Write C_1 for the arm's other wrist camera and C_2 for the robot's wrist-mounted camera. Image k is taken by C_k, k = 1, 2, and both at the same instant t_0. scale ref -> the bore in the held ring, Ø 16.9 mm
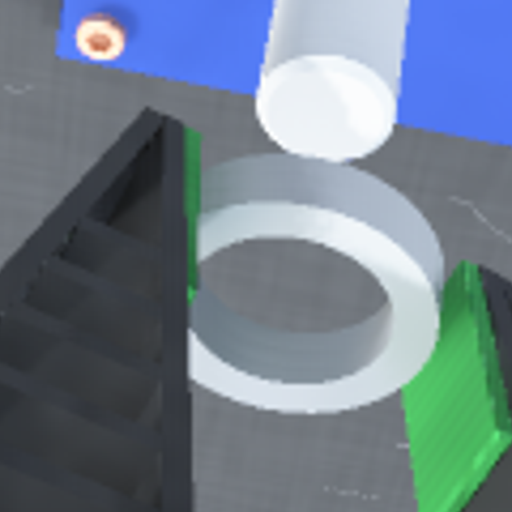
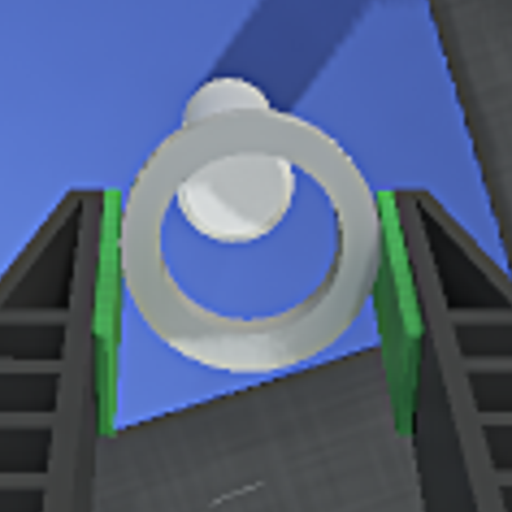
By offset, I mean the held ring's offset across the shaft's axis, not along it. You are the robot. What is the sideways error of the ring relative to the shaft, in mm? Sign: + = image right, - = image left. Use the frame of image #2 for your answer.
+1.0 mm
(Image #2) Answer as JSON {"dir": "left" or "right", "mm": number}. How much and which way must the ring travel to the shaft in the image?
{"dir": "left", "mm": 1.0}
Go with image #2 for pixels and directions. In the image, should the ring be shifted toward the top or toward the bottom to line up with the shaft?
Toward the top
